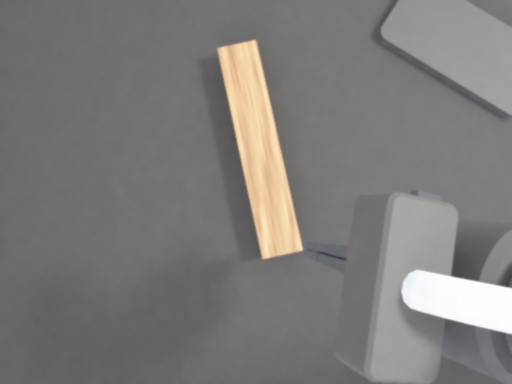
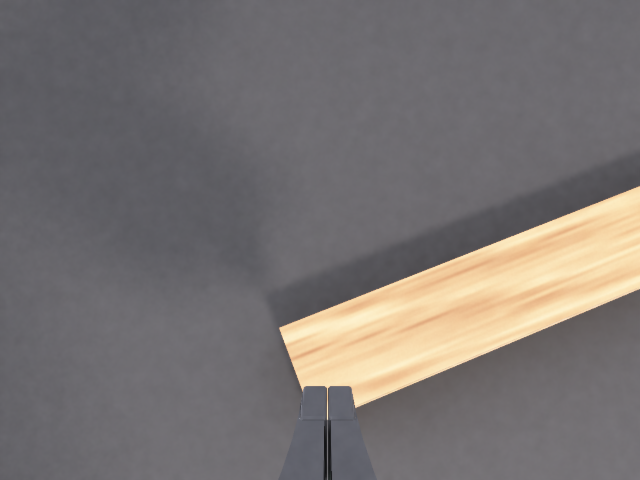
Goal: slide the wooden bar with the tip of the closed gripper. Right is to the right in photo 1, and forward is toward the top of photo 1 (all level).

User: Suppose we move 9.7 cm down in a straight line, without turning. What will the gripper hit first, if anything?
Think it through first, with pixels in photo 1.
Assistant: Path of the gripper's tip: (312, 249) to (299, 243)
Height above the table: 8.7 cm to -1.0 cm
After 6.2 cm, a finger hits the wooden bar at (302, 250).
Answer: The wooden bar
